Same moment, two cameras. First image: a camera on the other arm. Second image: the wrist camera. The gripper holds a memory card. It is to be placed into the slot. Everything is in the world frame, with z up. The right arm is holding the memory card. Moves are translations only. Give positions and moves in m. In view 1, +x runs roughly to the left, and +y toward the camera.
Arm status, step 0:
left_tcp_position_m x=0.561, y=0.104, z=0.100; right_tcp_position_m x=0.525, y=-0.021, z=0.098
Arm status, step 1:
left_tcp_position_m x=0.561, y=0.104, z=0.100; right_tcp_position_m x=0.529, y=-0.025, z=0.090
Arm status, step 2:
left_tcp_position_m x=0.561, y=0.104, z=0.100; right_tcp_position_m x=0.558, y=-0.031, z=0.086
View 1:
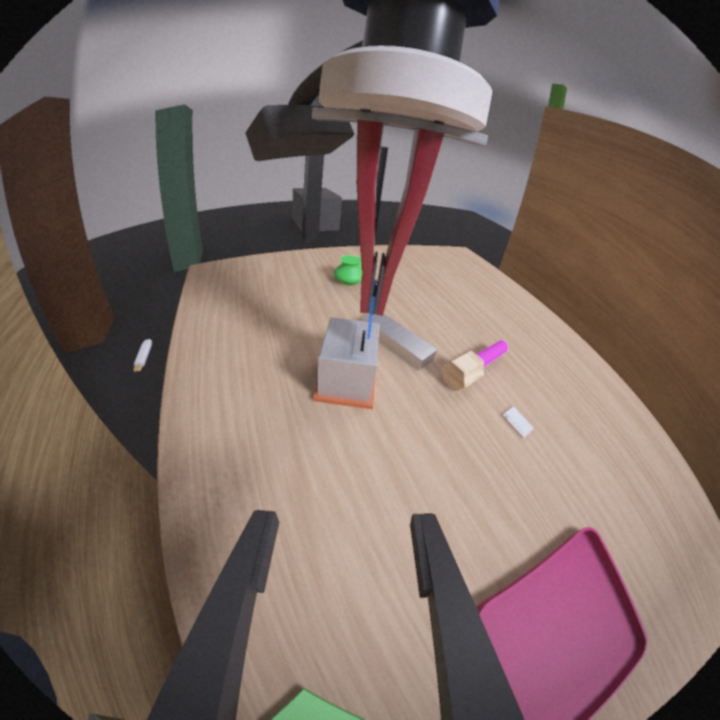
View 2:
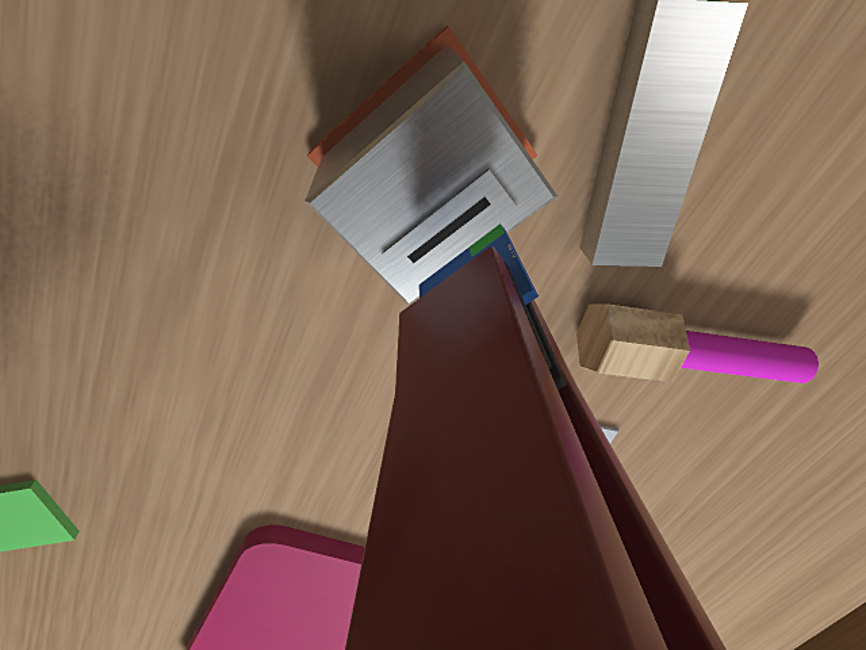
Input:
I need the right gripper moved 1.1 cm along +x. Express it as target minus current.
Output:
x=0.011, y=0.000, z=0.000

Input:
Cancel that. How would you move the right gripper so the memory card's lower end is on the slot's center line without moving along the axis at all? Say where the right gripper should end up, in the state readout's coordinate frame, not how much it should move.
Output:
x=0.561, y=-0.031, z=0.086

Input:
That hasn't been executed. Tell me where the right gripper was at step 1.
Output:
x=0.529, y=-0.025, z=0.090
